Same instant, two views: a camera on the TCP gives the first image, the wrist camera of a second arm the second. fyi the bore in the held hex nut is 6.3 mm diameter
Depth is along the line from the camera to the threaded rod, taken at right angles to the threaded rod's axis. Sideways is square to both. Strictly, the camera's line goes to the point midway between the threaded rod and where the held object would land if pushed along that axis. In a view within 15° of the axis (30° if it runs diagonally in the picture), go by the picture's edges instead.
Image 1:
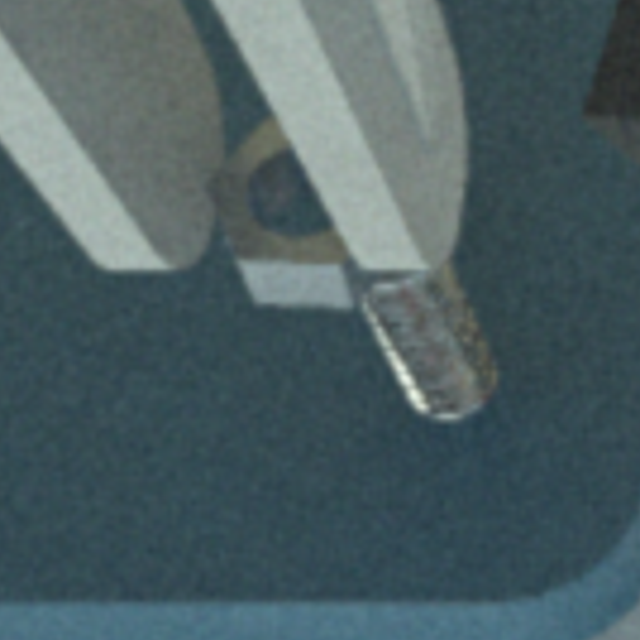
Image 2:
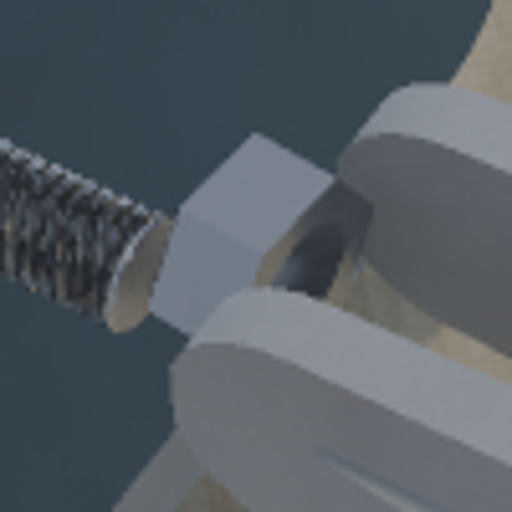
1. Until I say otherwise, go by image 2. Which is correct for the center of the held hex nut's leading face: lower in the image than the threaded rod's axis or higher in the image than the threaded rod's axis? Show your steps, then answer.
Leading end at [218, 232], threaded rod at [146, 276]
Gap along the axis ≈ 1.6 mm
Pushed straight on, it lands at [190, 218]
Its miss has a component of 71.0 px up in the image
Scale that way ≈ 21.48 px/mm
Offset = 71.0 / 21.48 = 3.3 mm
Answer: higher

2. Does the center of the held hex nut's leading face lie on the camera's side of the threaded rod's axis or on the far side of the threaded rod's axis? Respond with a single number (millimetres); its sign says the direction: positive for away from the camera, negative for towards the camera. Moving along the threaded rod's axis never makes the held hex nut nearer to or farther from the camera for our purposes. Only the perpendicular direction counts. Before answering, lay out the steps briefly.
Image 2: leading end at [218, 232], threaded rod at [146, 276]
Image 1: leading end at [319, 236], threaded rod at [389, 245]
Let g be the gap along the axis, d the offset away from image 2's camera, and s the offset downward in image 2
s ≈ -3.3 mm
In image 2 it looks 2.1 mm out along the axis: 0.93 g + 0.38 d = 2.1
In image 1 it looks 2.1 mm out along the axis: 0.57 g + 0.82 d + 0.06 s = 2.1
Solving: g = 1.6 mm, d = 1.7 mm
Answer: +1.7

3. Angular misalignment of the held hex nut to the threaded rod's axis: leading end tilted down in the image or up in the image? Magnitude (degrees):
4 deg up

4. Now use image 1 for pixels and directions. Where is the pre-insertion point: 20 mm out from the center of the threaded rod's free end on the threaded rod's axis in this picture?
[294, 42]

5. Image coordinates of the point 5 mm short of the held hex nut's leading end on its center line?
[303, 191]

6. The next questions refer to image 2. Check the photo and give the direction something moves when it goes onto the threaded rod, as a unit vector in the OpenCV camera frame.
[-0.88, -0.37, 0.31]

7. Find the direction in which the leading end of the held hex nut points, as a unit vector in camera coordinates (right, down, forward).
[-0.83, -0.42, 0.37]

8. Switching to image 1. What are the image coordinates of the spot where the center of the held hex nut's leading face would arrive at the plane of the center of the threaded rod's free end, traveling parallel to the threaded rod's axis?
[326, 250]
